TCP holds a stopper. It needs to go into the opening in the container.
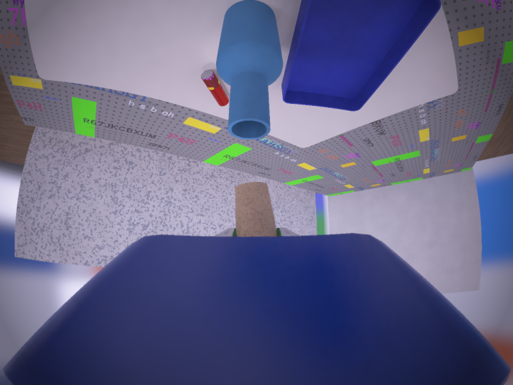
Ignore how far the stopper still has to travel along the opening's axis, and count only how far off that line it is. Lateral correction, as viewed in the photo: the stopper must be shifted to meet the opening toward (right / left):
Left
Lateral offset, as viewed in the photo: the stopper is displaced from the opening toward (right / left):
Right
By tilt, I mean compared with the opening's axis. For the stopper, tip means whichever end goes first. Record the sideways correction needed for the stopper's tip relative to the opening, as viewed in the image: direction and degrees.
Right, 6.1°
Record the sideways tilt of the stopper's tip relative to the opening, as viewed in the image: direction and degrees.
Left, 6.1°
